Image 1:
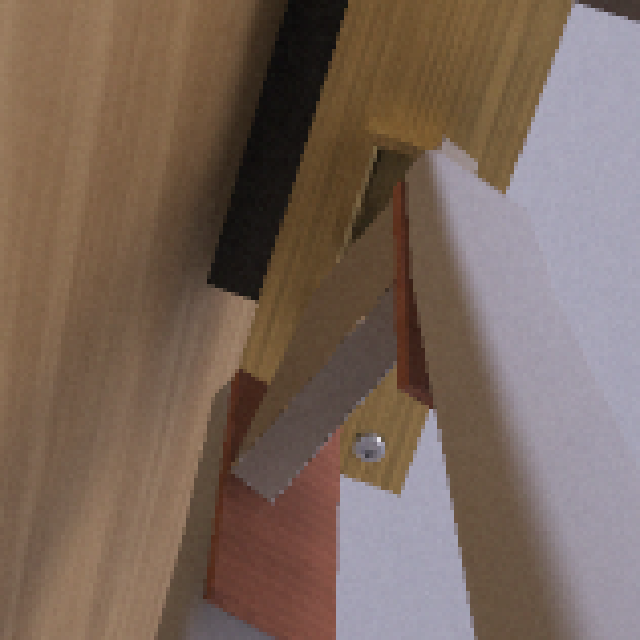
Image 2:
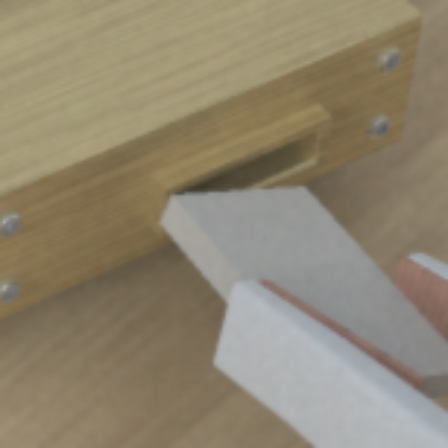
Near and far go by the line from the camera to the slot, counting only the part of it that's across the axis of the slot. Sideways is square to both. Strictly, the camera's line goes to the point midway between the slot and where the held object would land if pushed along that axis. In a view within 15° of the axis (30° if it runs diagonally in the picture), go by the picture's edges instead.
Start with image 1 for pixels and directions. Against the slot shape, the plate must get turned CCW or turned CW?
CCW

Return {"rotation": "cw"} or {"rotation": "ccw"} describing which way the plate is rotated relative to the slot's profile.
{"rotation": "cw"}

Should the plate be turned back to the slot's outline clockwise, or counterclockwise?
counterclockwise

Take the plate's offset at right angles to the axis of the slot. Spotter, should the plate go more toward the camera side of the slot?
No

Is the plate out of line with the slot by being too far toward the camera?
Yes

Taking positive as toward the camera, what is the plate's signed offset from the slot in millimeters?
+6.3 mm

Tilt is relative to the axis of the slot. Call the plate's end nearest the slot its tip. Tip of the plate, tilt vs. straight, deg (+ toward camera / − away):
-3.3°

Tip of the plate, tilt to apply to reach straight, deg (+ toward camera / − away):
3.3°

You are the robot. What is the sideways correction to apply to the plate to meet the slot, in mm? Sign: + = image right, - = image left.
-1.7 mm

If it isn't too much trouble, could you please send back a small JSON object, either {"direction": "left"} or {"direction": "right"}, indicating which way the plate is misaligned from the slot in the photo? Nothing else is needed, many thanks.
{"direction": "right"}

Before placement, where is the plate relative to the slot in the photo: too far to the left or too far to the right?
It's too far to the right.
